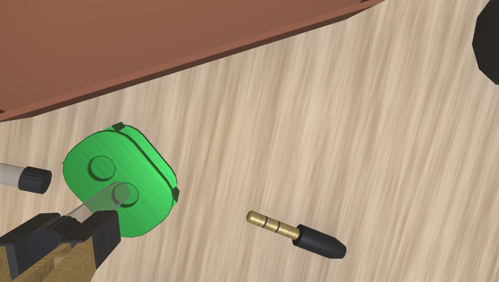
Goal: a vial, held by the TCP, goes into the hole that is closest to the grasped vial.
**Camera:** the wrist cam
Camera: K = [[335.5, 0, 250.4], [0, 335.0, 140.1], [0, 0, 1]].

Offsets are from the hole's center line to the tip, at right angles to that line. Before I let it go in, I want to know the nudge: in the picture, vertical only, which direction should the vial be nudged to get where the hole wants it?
Down
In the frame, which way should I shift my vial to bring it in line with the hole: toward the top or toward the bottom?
bottom
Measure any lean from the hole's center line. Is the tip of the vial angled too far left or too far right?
Too far right
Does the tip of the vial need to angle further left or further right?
Further left
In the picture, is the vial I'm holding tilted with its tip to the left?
No
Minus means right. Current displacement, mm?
1.6 mm
